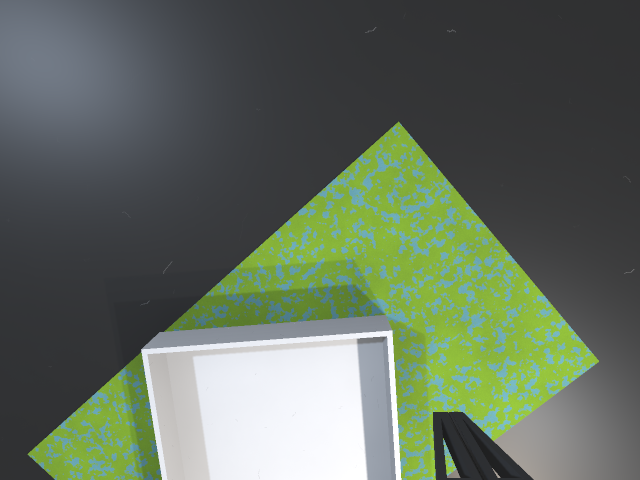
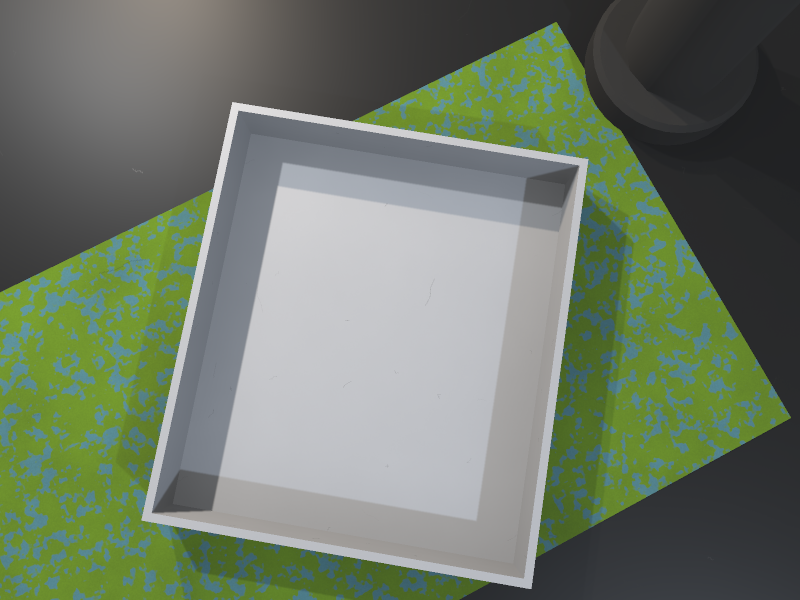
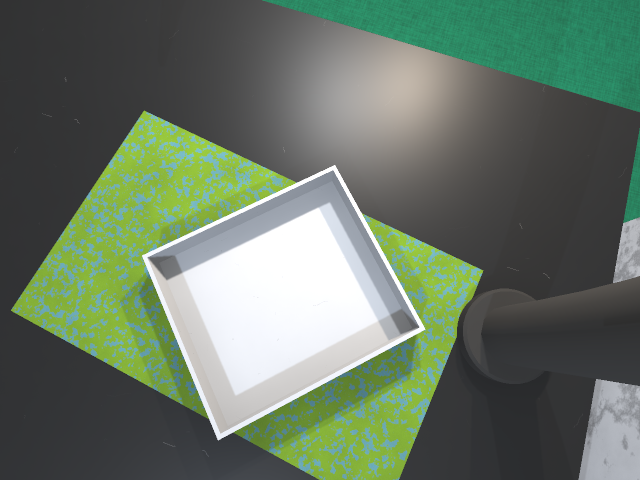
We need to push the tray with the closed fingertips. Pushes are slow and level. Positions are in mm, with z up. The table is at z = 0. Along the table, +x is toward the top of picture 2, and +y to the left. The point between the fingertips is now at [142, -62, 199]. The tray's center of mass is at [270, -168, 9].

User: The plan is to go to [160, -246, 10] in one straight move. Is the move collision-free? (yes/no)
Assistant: no
